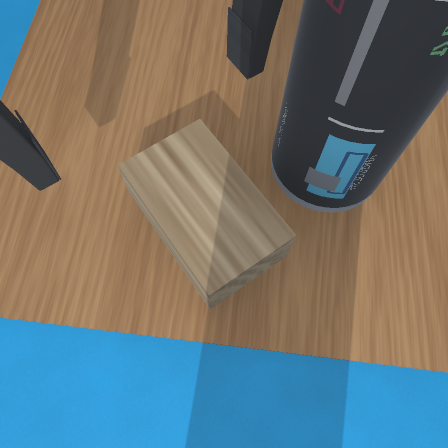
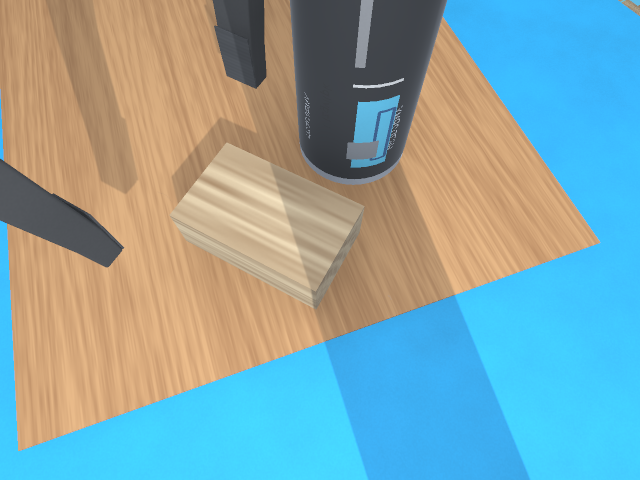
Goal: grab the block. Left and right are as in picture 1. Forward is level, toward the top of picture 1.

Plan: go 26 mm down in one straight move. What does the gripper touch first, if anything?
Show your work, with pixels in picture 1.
Path of the gripper's tip: (150, 113) to (158, 149)
Height above the table: 37 mm to 11 mm
Nothing is in the way.
Answer: Nothing
